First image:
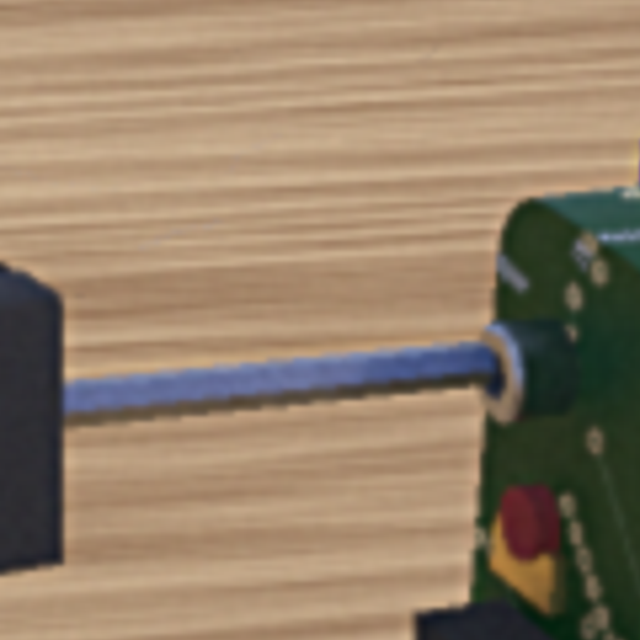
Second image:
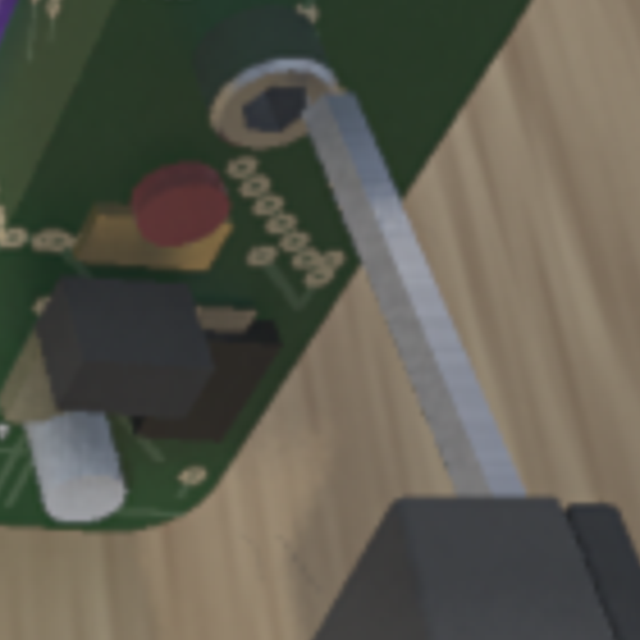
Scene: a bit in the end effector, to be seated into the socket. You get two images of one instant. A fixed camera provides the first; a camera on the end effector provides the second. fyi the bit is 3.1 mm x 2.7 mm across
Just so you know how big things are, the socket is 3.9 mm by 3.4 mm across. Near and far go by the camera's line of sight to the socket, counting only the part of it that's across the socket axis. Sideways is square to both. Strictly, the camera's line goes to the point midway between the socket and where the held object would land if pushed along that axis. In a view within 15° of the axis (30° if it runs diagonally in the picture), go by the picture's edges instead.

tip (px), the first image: [486, 363]
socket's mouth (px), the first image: [493, 374]
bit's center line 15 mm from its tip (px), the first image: [282, 383]
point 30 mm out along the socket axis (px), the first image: [82, 427]
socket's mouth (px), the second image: [275, 109]
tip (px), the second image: [329, 110]
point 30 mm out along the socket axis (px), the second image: [437, 548]
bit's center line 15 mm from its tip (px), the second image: [414, 311]
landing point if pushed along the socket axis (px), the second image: [321, 89]
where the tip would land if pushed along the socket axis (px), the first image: [508, 360]
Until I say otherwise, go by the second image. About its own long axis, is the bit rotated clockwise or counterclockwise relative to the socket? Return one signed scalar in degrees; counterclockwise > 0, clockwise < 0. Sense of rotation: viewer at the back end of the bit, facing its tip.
6
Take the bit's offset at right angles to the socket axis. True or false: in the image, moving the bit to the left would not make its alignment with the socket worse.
True
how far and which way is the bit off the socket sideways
2.5 mm right
